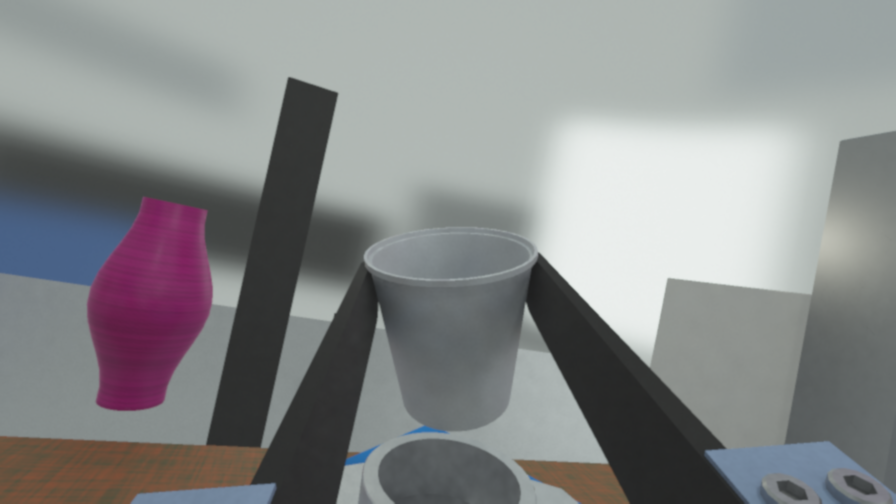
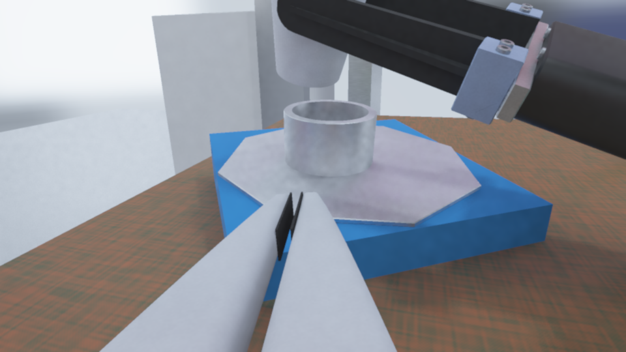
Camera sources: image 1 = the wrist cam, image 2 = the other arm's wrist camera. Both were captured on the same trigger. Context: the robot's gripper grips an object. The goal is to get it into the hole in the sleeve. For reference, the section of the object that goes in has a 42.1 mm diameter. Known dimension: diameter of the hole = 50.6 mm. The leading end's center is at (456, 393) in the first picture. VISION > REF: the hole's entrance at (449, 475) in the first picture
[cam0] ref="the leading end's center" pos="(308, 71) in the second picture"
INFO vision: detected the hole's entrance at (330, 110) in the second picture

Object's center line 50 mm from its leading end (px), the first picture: (451, 274)
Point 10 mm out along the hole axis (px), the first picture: (453, 448)
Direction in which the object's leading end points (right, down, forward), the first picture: [0.04, 0.95, 0.31]
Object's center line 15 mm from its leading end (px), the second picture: (311, 49)
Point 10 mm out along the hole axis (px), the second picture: (330, 95)
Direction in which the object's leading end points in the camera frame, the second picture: [-0.13, 0.74, 0.66]
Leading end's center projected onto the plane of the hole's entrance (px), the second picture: (307, 106)
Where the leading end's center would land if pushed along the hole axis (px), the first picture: (448, 449)
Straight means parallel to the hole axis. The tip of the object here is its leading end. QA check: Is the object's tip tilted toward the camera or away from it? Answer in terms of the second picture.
The tip is tilted 17° away from the camera.
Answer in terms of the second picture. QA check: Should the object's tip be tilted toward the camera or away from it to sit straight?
The tip should be tilted 17° toward the camera.
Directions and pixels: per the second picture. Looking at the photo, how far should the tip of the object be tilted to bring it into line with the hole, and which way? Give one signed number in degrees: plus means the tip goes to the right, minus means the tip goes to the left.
7°
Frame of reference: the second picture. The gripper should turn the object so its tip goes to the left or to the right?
So the tip goes to the right.
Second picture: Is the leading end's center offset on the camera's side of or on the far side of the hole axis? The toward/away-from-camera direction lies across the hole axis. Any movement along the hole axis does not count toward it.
Far side
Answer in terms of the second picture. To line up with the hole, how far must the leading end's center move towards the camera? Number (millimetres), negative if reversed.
9.0
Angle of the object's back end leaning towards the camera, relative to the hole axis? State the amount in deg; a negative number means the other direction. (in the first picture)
16
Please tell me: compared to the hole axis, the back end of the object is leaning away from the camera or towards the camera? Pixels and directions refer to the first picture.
Towards
